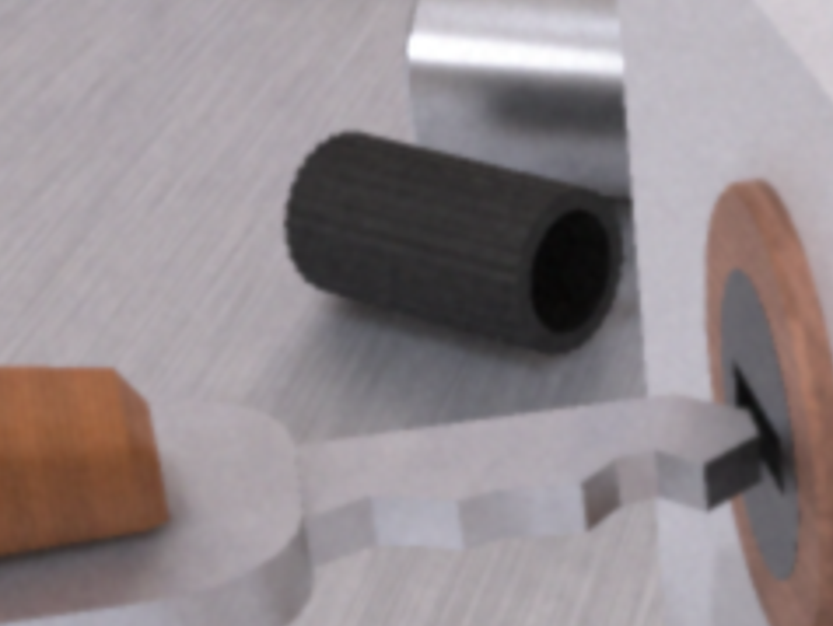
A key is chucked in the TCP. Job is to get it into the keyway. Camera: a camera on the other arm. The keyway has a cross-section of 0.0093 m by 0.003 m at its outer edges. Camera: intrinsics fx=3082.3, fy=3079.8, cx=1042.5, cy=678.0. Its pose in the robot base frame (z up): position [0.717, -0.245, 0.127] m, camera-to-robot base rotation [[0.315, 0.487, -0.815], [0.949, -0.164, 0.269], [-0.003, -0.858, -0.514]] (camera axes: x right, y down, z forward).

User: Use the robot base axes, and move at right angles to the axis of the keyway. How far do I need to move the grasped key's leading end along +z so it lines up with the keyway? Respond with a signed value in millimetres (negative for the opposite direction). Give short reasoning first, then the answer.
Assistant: Move toward the bottom of the picture ≈ -0.9 mm, along [0.45, 0.00, -0.89]
Move to the far side ≈ -0.4 mm, along [-0.89, 0.00, -0.45]
z: -0.9 × -0.89 + -0.4 × -0.45 = 1.0 mm
Answer: 1.0
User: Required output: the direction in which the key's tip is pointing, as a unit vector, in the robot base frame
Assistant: [0.06, 1.00, 0.02]
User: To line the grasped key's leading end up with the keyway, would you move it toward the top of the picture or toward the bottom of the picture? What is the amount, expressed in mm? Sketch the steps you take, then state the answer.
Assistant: Tip at (755, 446), keyway at (758, 425)
Gap along the axis ≈ 0.3 mm
Pushed straight in, it lands at (760, 445)
Its miss has a component of 19.8 px toward the bottom of the picture
Scale that way ≈ 21.34 px/mm
Offset = 19.8 / 21.34 = 0.9 mm
Answer: 0.9 mm up
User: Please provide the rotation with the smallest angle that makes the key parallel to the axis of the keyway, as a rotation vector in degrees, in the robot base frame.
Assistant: [-1, 0, 3]
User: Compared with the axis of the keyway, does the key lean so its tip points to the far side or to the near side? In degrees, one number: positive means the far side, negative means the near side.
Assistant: -4
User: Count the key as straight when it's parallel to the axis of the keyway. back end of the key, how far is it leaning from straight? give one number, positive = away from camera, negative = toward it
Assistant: +4°
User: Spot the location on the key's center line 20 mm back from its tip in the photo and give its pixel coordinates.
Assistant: (324, 507)
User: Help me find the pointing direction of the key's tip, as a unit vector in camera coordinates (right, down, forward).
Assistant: [0.97, -0.16, 0.21]
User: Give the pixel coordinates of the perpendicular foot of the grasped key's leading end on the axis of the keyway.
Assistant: (753, 426)
